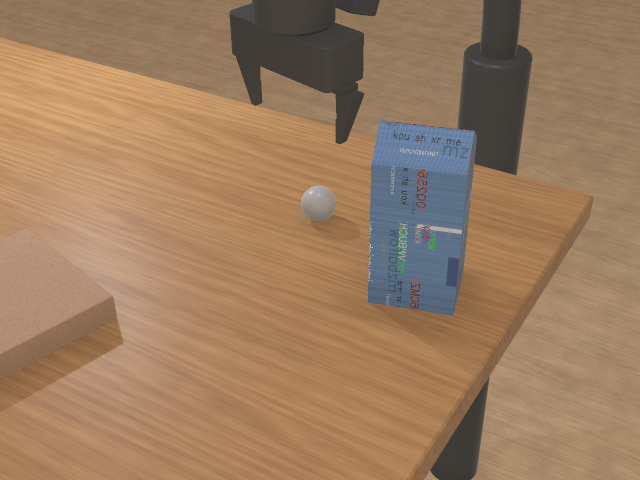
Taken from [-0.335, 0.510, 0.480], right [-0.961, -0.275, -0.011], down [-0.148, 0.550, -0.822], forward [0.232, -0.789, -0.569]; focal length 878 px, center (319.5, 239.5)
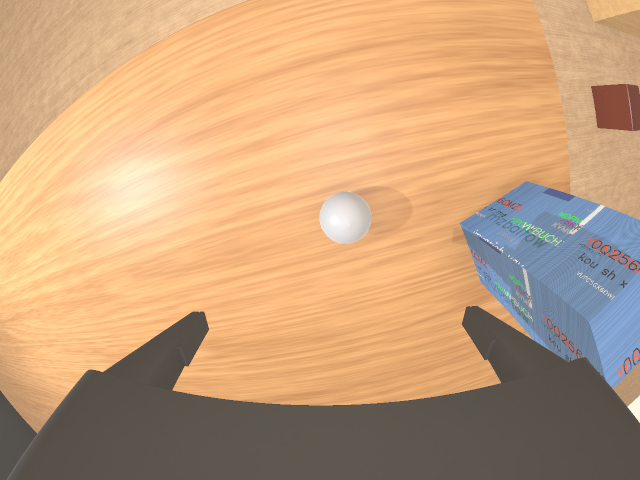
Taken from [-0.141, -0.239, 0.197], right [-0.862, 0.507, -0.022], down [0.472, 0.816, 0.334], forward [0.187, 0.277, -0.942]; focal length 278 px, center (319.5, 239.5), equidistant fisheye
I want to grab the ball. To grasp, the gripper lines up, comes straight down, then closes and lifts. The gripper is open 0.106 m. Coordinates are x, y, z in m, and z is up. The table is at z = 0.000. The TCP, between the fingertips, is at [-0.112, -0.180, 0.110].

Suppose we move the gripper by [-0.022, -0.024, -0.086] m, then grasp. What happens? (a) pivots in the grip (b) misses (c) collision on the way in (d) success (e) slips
e
